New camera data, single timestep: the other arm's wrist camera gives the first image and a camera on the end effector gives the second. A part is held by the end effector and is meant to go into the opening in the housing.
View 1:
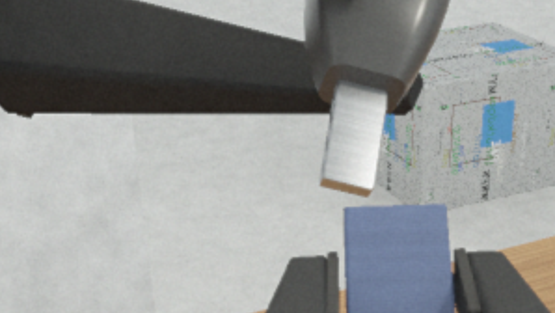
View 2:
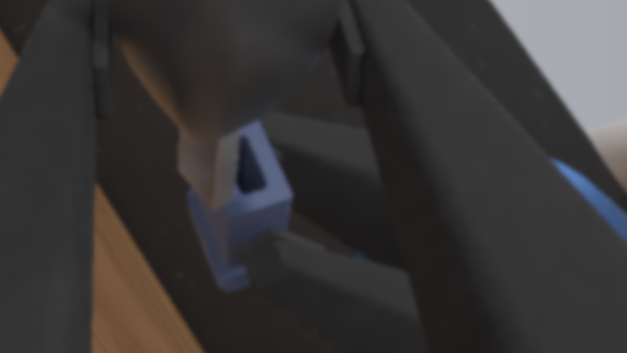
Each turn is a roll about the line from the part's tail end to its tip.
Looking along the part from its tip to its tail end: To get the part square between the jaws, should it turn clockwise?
No

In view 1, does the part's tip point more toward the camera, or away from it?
Toward

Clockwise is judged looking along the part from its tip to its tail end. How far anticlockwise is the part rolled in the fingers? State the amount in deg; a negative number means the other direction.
-31

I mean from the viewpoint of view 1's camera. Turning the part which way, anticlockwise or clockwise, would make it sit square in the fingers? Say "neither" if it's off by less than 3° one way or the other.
Anticlockwise
